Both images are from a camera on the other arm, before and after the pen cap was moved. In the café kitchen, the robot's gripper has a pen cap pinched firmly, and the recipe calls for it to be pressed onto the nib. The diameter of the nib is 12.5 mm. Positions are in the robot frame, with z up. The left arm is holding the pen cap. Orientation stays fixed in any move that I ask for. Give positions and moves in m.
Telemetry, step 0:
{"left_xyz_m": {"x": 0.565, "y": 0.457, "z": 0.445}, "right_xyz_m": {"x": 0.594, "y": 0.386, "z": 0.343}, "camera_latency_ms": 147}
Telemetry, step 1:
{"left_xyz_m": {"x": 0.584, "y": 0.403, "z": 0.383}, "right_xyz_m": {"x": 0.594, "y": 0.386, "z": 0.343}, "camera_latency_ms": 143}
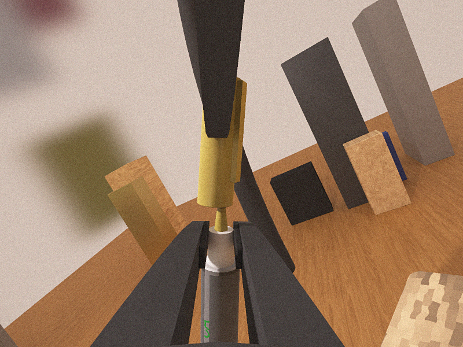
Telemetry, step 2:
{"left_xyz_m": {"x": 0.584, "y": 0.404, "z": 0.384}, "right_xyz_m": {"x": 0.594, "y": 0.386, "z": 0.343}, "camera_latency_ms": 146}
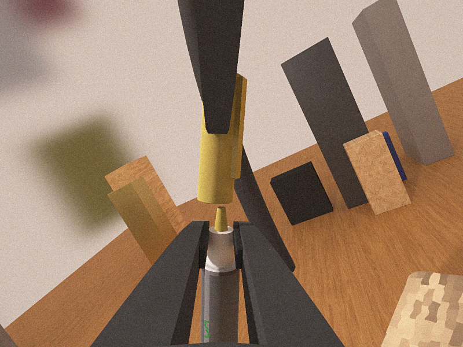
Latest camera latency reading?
146 ms
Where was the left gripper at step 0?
{"x": 0.565, "y": 0.457, "z": 0.445}
